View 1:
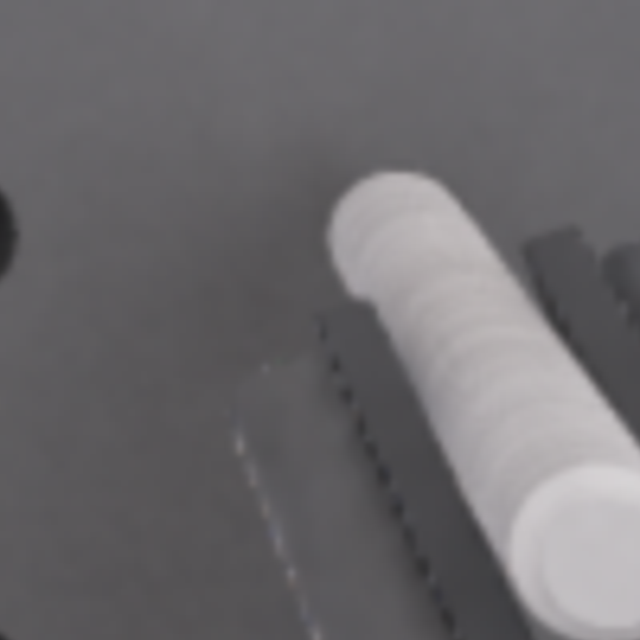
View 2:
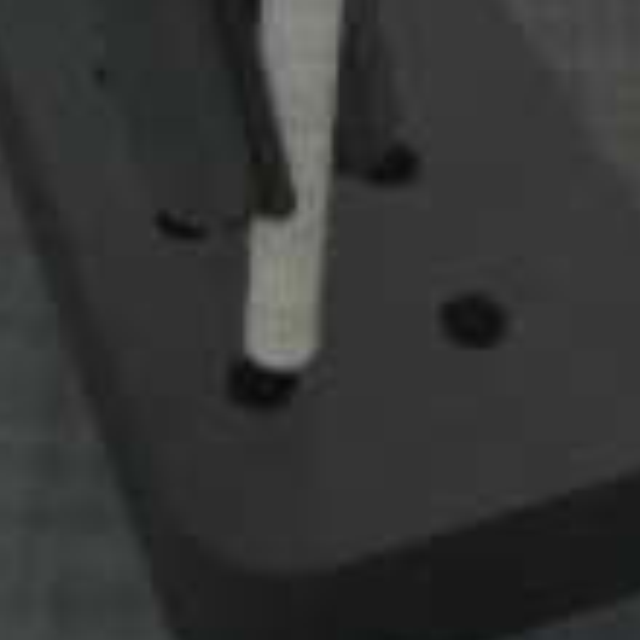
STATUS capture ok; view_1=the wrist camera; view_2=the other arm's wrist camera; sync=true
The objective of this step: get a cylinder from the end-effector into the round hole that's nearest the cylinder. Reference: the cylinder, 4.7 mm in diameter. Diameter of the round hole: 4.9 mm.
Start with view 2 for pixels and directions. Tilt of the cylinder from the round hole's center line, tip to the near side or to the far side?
near side
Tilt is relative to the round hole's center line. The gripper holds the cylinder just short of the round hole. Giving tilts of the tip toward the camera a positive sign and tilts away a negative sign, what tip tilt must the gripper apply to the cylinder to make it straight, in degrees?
-6°
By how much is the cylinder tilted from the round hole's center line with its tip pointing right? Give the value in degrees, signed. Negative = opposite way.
-1
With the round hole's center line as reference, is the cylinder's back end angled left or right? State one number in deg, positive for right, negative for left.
1
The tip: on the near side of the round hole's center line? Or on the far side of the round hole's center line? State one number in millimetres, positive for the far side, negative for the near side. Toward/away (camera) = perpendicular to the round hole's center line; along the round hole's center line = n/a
-0.3
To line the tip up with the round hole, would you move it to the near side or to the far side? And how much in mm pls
0.3 mm to the far side
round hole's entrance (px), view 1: (404, 238)
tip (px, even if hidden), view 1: (396, 234)
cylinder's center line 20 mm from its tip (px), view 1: (509, 409)
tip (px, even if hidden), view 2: (280, 350)
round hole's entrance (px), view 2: (261, 381)
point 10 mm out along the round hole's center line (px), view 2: (263, 290)
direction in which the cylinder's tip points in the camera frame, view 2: [-0.05, 0.78, 0.62]
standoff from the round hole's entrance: 4.0 mm
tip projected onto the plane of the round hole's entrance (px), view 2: (279, 385)
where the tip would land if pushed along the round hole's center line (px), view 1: (372, 217)
